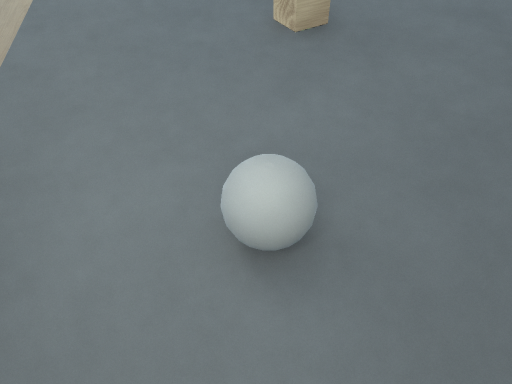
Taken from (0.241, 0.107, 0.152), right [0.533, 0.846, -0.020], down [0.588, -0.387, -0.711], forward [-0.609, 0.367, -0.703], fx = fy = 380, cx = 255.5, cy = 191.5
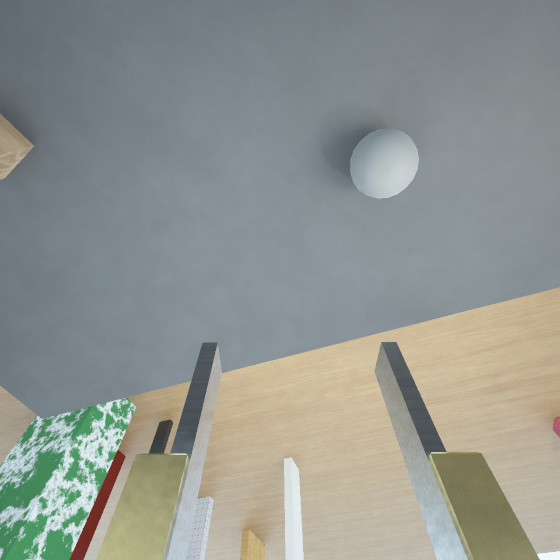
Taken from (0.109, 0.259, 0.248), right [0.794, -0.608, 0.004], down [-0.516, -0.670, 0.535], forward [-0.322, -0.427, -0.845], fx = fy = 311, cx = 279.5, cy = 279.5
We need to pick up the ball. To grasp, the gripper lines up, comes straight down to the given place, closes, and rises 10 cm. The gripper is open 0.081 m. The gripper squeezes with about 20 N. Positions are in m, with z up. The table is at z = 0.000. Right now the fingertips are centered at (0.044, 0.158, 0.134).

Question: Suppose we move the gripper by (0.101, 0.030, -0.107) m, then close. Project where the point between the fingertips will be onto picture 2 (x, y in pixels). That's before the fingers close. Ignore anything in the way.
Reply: (388, 143)

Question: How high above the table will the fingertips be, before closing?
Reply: 0.027 m

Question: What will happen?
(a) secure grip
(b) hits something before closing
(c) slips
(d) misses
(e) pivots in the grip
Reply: a

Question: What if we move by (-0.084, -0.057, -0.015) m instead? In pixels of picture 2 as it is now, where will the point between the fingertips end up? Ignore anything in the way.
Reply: (249, 437)

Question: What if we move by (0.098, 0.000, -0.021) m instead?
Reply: (466, 232)

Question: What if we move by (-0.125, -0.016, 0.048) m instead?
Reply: (131, 541)

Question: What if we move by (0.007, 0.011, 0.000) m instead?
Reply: (297, 338)

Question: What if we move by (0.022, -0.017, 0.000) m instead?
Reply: (352, 357)

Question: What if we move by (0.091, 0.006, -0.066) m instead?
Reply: (411, 201)

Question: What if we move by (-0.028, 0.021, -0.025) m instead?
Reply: (237, 325)

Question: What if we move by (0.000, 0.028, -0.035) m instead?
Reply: (266, 284)
